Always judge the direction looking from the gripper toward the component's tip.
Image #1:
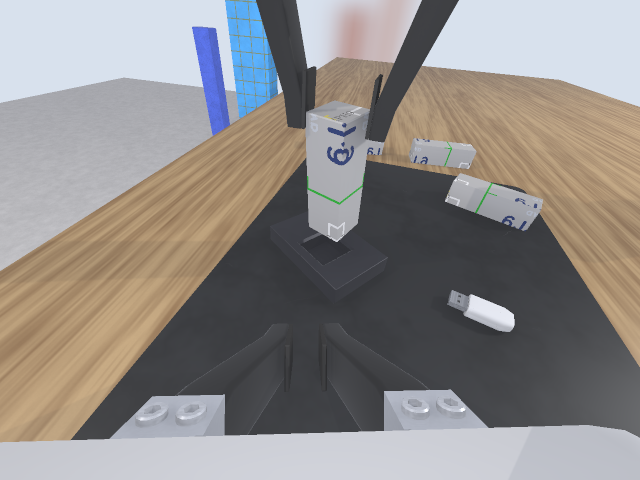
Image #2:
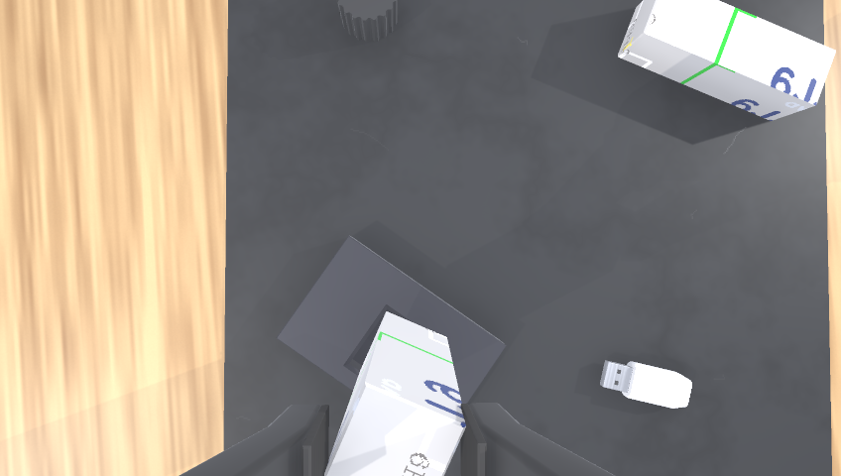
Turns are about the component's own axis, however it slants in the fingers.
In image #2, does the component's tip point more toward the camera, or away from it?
Away
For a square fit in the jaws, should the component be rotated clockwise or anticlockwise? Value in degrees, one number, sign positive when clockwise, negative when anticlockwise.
-23
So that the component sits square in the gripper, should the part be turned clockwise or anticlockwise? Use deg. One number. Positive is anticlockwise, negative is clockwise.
23
